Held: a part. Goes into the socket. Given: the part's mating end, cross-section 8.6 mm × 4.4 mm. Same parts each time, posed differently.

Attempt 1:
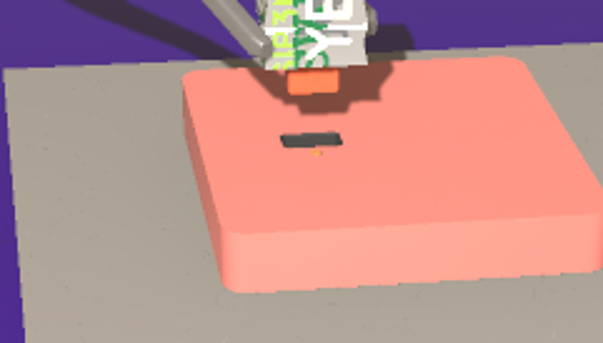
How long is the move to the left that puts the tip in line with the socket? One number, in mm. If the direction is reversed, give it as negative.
0.1
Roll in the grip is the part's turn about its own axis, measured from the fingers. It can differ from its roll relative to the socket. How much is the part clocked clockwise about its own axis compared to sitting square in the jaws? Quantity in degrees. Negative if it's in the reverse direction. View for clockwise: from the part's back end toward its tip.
24
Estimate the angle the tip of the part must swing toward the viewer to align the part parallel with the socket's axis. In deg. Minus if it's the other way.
0
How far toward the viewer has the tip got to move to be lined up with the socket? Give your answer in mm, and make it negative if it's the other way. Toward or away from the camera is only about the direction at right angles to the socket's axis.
-0.1
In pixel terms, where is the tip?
(312, 88)
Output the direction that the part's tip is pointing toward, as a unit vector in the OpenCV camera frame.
[-0.01, 0.82, 0.57]

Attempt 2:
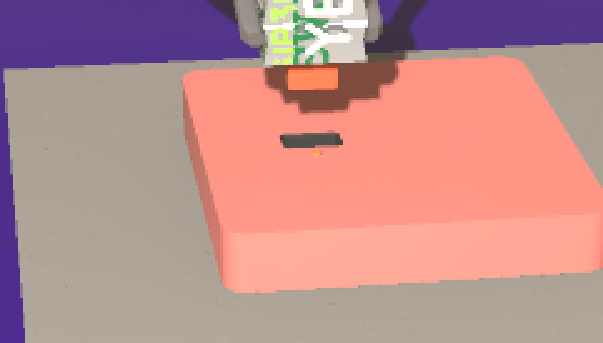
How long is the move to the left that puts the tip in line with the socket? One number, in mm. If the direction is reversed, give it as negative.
0.0
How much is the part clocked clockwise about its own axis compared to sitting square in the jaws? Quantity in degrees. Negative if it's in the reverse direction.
0
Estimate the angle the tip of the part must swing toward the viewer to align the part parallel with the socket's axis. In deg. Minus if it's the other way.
0
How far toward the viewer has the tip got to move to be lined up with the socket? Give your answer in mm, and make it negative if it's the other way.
0.0
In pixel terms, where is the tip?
(311, 85)
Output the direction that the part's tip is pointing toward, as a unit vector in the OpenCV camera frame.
[-0.02, 0.82, 0.57]

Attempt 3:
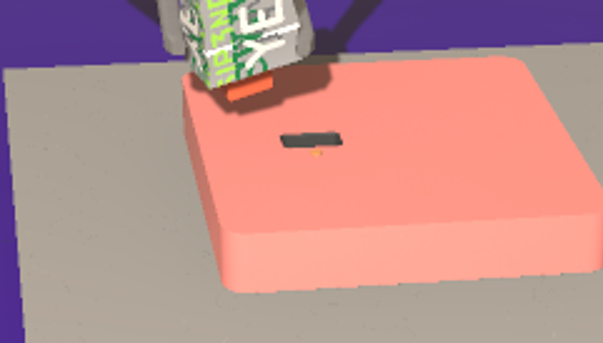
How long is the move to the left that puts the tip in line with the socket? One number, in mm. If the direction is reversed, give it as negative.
-11.1
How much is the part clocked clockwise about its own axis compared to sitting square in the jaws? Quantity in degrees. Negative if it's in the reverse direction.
-19
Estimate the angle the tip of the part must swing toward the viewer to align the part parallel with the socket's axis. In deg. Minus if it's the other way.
11
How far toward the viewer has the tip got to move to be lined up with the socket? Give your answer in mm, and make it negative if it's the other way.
4.6
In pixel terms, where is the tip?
(246, 88)
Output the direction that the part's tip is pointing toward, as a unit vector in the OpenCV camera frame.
[0.05, 0.69, 0.72]

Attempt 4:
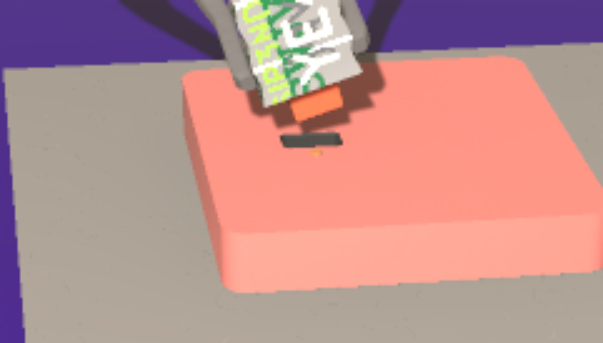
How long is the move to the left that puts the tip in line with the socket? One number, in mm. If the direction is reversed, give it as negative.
1.2
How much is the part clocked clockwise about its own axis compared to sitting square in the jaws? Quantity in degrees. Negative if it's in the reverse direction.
-2
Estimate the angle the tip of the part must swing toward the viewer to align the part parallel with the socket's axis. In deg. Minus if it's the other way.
2
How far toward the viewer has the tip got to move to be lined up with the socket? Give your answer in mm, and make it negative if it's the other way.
-2.2
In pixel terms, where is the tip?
(318, 109)
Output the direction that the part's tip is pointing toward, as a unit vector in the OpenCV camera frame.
[0.27, 0.77, 0.58]

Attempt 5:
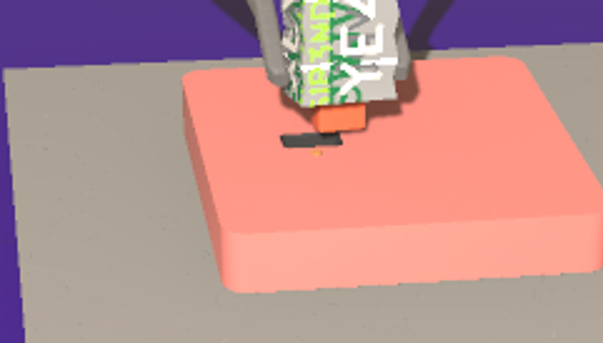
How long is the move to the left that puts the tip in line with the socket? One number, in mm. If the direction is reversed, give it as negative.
4.6
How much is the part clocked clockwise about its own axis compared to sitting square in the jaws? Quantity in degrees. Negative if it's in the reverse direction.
-12
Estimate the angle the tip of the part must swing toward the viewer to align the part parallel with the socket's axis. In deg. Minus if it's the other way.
-5
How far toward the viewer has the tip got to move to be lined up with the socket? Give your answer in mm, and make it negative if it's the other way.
2.1
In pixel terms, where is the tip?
(338, 126)
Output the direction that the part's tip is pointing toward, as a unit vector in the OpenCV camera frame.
[-0.03, 0.87, 0.49]

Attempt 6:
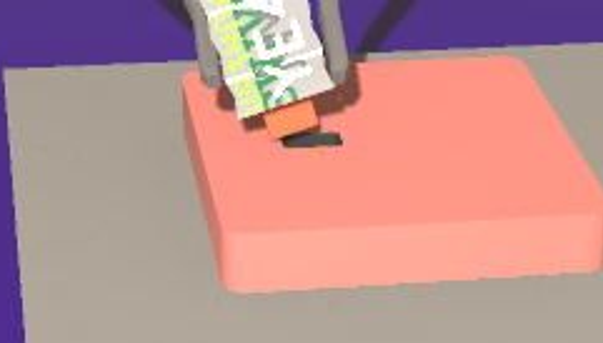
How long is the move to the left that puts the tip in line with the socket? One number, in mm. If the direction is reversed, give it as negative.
-2.9
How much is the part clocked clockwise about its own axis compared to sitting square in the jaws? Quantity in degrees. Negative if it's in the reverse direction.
2
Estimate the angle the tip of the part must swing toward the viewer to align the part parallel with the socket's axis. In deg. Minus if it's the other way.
-10
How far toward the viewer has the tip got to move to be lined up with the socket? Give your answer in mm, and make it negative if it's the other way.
0.4
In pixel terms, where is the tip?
(294, 129)
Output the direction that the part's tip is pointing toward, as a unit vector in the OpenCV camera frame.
[0.29, 0.86, 0.42]

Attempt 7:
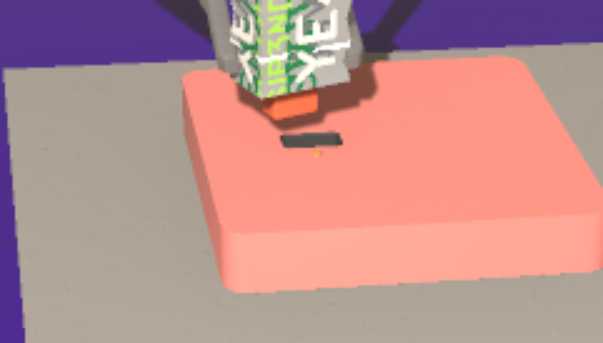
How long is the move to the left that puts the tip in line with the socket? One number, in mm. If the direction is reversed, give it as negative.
-3.7
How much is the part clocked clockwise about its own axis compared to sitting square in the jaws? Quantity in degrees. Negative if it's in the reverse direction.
-22
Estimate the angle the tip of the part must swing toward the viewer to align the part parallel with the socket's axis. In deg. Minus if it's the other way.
1
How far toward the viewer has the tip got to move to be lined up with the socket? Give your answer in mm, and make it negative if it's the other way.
-0.7
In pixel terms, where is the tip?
(289, 111)
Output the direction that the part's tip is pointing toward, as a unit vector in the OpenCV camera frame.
[-0.04, 0.81, 0.58]

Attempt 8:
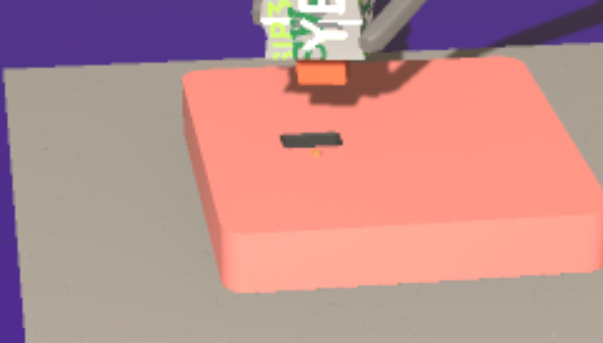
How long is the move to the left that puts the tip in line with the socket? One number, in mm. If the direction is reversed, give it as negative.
2.3
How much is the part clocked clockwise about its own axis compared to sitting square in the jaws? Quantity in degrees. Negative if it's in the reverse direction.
-17
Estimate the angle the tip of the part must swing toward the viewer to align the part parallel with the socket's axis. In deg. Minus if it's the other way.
1
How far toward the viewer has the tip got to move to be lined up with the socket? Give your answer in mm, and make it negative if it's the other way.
4.0
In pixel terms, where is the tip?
(324, 79)
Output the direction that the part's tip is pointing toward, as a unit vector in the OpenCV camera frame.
[0.07, 0.81, 0.58]
